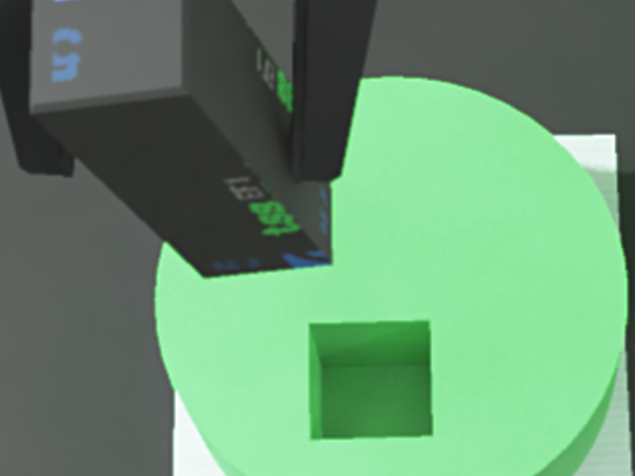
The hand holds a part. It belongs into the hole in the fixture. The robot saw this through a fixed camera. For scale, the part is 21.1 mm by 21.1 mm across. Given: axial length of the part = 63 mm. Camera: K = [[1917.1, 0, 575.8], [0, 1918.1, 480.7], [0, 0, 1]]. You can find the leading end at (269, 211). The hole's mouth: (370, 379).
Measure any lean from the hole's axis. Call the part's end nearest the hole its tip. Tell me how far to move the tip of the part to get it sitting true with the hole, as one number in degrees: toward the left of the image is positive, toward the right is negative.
12°
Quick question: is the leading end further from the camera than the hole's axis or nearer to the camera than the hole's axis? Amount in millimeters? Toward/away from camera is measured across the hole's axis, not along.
Further, 11.6 mm
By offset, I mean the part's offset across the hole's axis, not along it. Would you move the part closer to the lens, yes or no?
Yes
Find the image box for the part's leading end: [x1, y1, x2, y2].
[210, 147, 329, 276]
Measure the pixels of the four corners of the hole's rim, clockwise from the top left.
(308, 323), (430, 319), (433, 436), (309, 440)
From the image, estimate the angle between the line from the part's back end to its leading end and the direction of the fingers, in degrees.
35°
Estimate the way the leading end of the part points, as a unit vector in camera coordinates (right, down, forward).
[0.17, 0.24, 0.96]
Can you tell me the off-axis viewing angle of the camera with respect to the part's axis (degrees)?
29°
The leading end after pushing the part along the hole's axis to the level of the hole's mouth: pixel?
(306, 335)
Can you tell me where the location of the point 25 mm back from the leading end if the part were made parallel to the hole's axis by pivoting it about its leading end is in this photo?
(249, 144)
